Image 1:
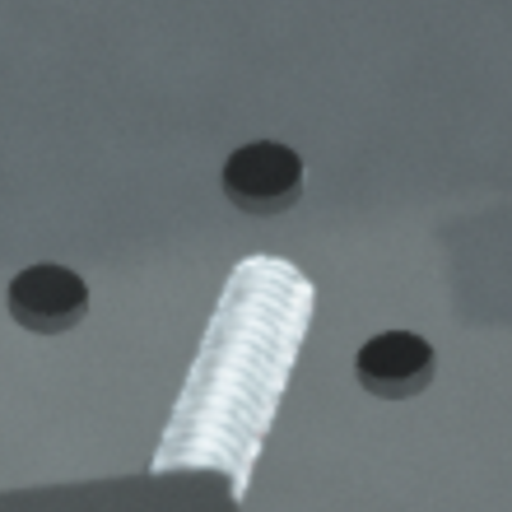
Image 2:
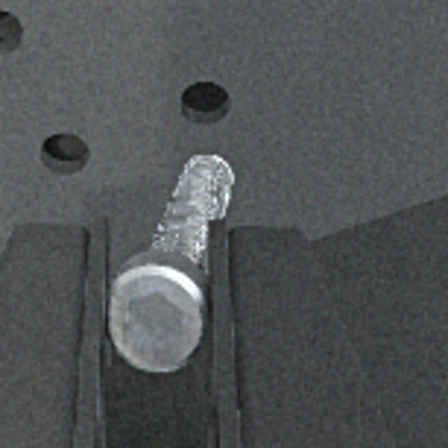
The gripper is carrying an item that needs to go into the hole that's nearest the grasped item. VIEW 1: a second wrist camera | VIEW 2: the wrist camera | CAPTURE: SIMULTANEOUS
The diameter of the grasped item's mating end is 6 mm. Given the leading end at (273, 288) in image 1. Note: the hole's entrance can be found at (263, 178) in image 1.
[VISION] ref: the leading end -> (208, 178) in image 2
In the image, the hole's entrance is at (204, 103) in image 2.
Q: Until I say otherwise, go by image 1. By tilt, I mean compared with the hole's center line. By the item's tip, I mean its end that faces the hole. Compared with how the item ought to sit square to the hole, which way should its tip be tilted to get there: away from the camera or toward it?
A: Away from the camera

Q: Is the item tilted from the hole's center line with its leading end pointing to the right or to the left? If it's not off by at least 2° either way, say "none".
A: right

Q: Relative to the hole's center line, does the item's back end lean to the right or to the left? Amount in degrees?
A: left, 19°

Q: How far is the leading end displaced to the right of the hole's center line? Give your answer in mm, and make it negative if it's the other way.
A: -0.1
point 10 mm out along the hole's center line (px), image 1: (270, 246)
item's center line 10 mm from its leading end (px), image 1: (232, 389)
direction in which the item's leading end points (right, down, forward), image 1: [0.33, -0.54, 0.78]
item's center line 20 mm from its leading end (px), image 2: (186, 236)
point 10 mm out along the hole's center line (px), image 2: (207, 150)
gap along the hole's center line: 15.5 mm
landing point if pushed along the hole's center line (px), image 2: (204, 102)
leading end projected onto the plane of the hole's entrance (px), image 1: (262, 178)

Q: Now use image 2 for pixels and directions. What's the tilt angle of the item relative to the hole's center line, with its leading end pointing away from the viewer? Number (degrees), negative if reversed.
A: 20

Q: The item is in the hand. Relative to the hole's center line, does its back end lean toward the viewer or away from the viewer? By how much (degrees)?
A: toward, 20°
